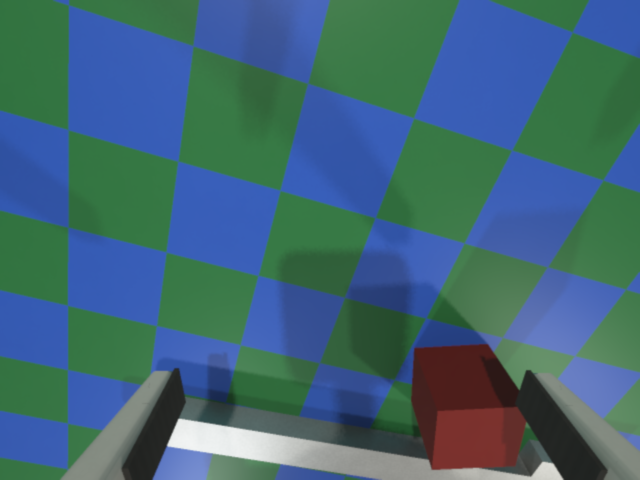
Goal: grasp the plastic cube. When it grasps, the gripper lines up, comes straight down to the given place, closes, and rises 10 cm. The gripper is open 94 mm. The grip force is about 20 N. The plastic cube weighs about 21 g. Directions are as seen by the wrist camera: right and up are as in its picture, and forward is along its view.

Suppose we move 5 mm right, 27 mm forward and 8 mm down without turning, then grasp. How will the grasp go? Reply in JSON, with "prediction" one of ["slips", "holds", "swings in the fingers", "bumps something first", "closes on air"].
{"prediction": "bumps something first"}

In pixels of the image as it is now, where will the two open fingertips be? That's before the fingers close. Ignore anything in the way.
(228, 373) and (489, 375)

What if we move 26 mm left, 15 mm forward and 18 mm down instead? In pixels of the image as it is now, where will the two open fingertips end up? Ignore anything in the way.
(122, 418) and (412, 420)

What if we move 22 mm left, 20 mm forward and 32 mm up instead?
(142, 264) and (420, 266)

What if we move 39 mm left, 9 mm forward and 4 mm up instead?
(67, 358) and (376, 360)

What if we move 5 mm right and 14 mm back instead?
(182, 409) and (575, 411)

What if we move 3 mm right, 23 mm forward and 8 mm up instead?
(218, 332) and (489, 334)

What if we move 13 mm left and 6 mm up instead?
(136, 364) and (473, 366)
